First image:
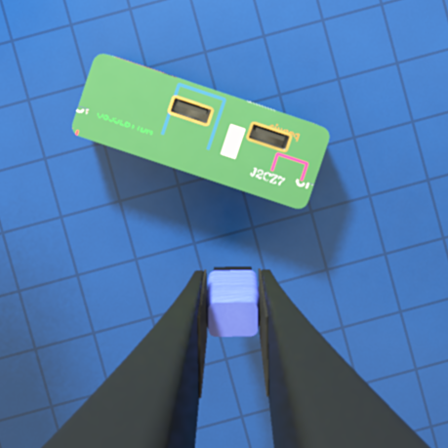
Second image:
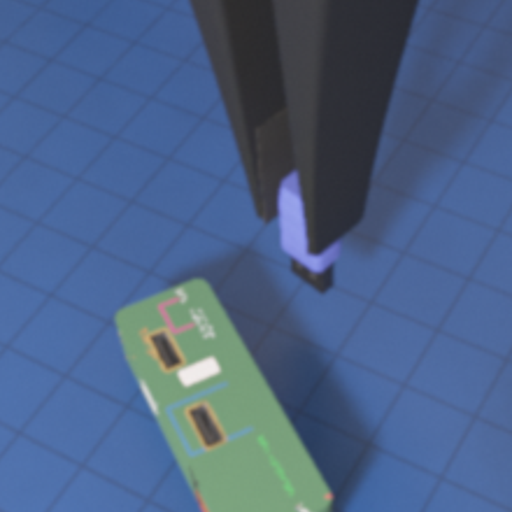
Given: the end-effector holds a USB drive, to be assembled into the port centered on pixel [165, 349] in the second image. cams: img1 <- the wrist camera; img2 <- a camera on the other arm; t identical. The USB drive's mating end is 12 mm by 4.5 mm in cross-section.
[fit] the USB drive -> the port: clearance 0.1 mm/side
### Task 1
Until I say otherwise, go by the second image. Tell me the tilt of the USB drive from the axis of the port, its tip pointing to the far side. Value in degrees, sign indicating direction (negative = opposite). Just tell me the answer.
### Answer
0.0

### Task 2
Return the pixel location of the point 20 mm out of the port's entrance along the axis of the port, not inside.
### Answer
(155, 303)

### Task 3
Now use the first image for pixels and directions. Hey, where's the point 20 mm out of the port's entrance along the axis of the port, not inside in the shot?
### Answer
(273, 143)

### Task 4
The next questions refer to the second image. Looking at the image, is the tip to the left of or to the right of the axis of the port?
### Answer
right

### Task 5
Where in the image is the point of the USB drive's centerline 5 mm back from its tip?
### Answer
(311, 267)

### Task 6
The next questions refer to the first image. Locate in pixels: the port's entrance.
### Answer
(269, 137)

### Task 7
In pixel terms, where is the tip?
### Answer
(232, 273)

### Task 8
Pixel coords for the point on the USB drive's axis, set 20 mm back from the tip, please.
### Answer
(232, 296)

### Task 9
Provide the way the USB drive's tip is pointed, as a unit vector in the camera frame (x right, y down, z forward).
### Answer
[-0.01, -0.02, 1.00]

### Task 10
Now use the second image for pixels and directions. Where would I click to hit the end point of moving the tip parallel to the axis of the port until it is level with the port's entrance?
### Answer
(312, 279)

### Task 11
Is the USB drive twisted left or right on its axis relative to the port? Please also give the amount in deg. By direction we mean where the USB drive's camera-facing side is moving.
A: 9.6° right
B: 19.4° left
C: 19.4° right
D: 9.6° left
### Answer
C

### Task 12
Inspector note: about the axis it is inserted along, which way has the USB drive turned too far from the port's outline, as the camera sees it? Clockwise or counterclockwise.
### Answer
counterclockwise

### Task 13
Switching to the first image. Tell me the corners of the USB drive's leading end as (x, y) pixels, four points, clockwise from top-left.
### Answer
(213, 266), (251, 266), (251, 280), (213, 280)

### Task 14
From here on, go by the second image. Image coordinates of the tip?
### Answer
(312, 279)

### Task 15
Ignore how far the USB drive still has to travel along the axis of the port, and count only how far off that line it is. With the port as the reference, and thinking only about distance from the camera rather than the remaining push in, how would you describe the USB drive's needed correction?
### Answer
Closer to the camera

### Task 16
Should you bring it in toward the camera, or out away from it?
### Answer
In toward the camera

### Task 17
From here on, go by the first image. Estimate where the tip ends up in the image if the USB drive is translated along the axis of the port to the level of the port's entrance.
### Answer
(232, 273)
